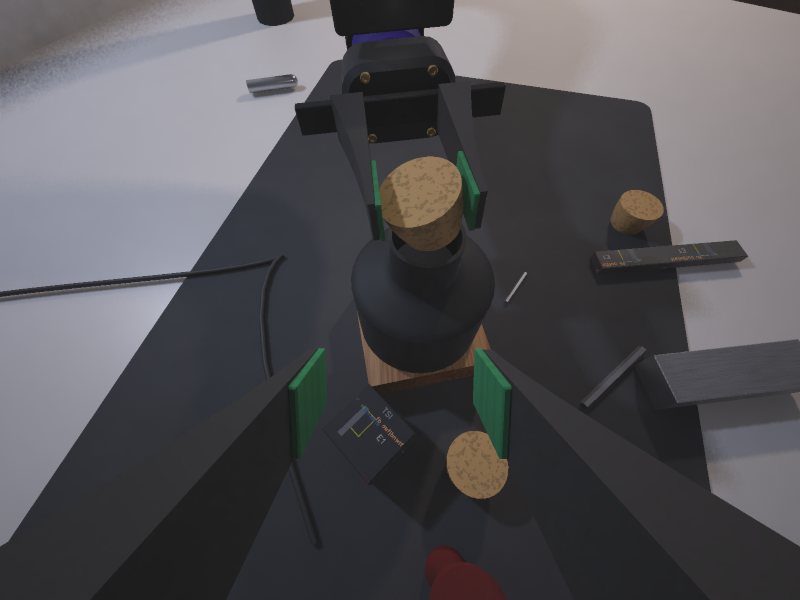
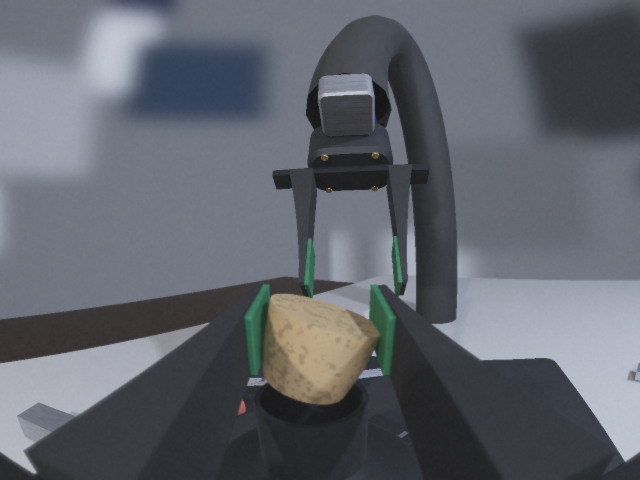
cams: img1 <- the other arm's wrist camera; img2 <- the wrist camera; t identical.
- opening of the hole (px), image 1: (427, 235)
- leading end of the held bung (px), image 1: (431, 225)
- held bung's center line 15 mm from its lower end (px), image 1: (423, 204)
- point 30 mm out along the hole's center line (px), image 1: (432, 185)
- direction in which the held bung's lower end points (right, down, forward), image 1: [0.32, 0.40, 0.86]
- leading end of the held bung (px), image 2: (304, 380)
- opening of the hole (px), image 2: (311, 395)
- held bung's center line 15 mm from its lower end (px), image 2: (318, 339)
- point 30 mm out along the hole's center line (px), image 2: (307, 308)
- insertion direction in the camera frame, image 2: [0.03, 1.00, 0.03]
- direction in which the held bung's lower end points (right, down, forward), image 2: [-0.30, 0.95, 0.01]
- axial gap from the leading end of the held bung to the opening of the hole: 5.9 mm
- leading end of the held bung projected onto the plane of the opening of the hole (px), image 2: (305, 396)
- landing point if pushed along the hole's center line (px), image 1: (430, 234)
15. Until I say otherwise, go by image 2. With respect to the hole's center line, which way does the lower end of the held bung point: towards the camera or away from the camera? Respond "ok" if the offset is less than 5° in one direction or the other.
ok
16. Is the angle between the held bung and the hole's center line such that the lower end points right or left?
left
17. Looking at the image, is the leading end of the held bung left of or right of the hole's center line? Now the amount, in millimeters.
1.9 mm left
